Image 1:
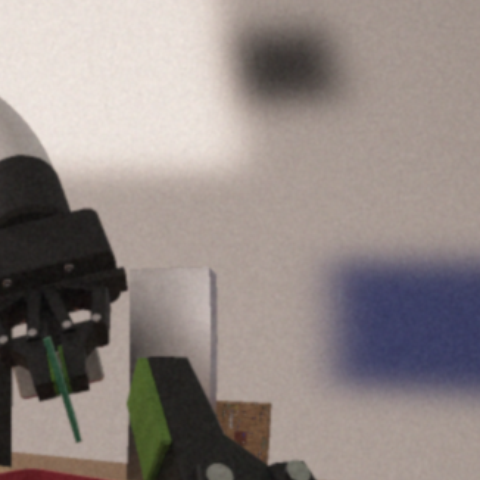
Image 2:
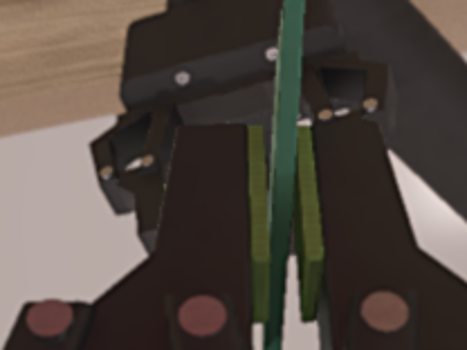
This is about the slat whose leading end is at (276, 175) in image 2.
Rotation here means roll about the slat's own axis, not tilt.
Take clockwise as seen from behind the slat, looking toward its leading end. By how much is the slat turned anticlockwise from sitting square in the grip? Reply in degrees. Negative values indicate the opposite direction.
-5
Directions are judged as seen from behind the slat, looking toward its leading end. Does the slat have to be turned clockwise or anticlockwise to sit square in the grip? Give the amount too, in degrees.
5° anticlockwise
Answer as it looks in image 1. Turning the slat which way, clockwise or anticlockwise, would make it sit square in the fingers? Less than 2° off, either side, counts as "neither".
clockwise
